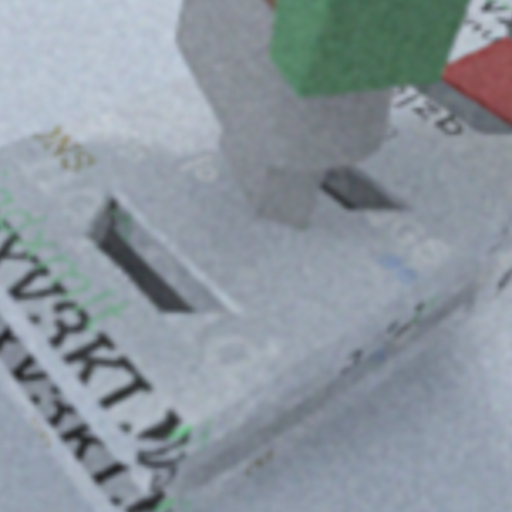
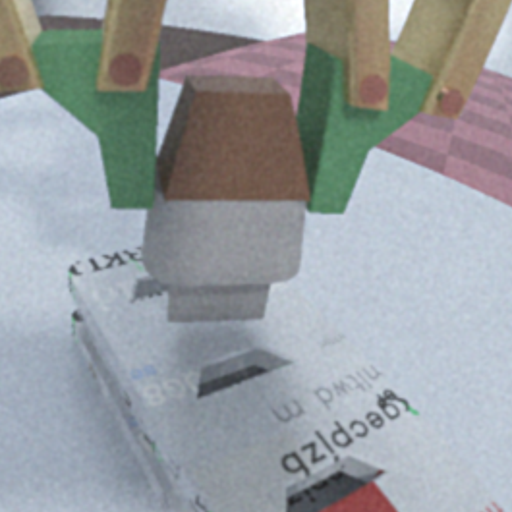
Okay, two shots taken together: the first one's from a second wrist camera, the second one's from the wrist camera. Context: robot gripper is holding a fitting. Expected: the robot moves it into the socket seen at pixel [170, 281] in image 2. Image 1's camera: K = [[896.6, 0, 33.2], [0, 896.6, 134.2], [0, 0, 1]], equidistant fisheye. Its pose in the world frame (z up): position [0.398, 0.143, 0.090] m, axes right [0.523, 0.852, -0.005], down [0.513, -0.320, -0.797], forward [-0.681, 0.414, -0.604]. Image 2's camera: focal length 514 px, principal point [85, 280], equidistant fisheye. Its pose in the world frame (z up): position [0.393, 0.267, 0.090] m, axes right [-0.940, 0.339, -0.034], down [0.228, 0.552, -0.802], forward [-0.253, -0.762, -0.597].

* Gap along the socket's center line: 3.0 mm
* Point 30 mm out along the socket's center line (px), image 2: [179, 154]
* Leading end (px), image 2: [213, 313]

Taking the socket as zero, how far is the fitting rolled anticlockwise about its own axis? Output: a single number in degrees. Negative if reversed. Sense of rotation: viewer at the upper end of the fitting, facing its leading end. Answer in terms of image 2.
-21

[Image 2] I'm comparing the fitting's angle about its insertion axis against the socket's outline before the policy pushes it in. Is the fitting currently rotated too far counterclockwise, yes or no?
No.
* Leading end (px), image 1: [255, 179]

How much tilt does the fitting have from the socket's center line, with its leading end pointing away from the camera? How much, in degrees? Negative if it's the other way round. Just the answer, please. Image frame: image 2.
1
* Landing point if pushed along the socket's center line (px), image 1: [251, 199]
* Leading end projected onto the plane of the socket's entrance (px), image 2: [211, 325]
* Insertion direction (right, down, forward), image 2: [0.03, 0.80, 0.60]

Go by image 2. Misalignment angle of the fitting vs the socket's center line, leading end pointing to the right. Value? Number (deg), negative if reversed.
1

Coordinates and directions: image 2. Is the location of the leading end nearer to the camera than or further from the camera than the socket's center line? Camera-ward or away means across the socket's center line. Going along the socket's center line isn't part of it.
Nearer

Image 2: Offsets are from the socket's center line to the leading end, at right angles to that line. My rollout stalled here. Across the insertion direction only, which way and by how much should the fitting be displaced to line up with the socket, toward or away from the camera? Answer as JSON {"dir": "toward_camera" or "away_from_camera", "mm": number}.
{"dir": "away_from_camera", "mm": 12.9}
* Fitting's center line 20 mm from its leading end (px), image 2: [224, 225]
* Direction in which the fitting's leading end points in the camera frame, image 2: [0.05, 0.80, 0.60]
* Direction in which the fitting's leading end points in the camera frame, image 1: [-0.01, 0.79, 0.62]

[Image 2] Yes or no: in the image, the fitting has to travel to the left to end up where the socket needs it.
Yes

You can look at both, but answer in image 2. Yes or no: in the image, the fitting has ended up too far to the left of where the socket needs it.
No
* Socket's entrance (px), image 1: [147, 258]
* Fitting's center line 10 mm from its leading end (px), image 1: [270, 108]
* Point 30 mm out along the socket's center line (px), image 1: [172, 10]
